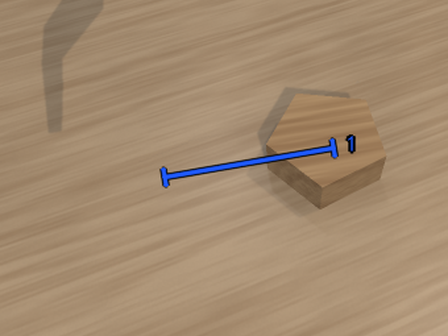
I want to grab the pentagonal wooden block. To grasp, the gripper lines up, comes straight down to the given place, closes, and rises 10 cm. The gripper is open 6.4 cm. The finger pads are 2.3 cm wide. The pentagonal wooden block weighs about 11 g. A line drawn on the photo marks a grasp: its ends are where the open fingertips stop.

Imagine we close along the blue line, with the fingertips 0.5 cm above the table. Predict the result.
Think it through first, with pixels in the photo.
Open fingertips: [164, 177] and [333, 148]
Way in: a finger hits the pentagonal wooden block at [354, 154].
Answer: A finger hits the pentagonal wooden block on the way in.
